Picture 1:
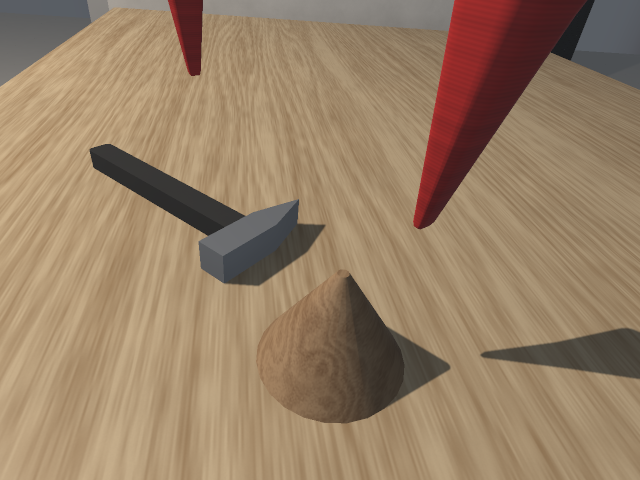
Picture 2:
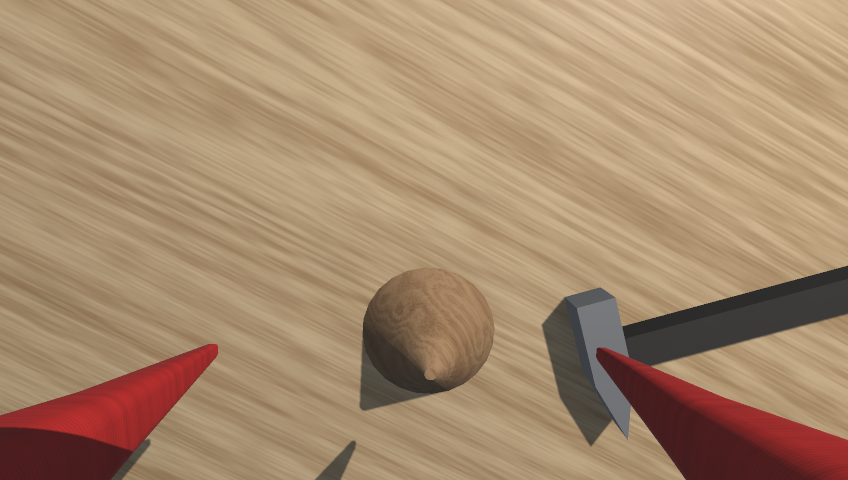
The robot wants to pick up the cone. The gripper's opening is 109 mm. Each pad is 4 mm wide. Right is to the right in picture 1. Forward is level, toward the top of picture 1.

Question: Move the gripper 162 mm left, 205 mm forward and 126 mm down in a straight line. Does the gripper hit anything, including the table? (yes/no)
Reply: no
